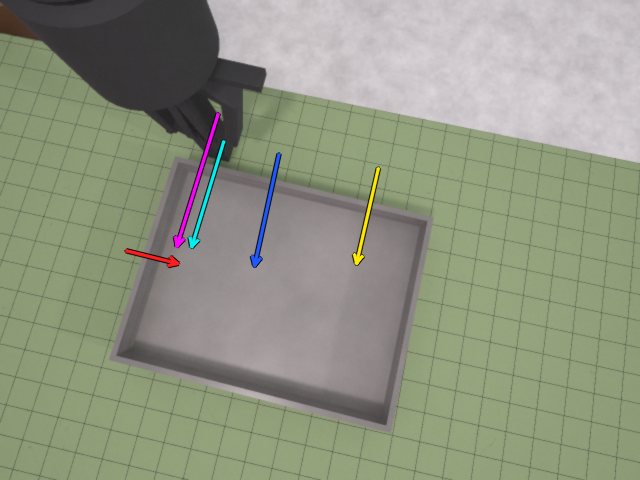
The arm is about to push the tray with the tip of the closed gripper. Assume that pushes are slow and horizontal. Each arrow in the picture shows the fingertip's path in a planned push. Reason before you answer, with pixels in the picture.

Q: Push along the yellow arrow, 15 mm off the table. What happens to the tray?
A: Center of mass: (279, 287)
Path: (378, 168) to (356, 263)
Looking along the push, its line passes 53 mm left of the center of mass.
Pushing on the left turns it clockwise.
Answer: It slides, and turns clockwise by about 15° (seen from above).
